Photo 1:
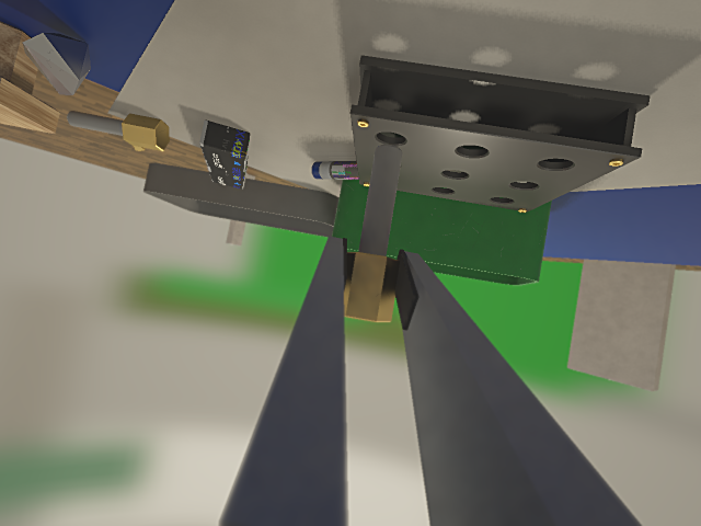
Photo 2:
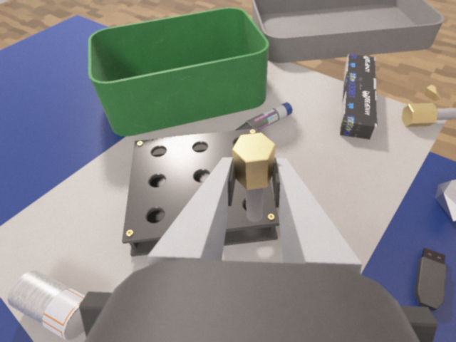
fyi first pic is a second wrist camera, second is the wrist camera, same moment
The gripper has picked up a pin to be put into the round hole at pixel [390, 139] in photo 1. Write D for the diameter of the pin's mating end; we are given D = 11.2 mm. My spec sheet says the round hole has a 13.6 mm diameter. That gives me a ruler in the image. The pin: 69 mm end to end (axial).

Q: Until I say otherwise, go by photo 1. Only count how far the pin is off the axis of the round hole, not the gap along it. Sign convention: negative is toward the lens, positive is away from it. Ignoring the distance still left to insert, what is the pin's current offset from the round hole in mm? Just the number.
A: -17.8

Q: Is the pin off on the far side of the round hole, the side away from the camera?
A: No
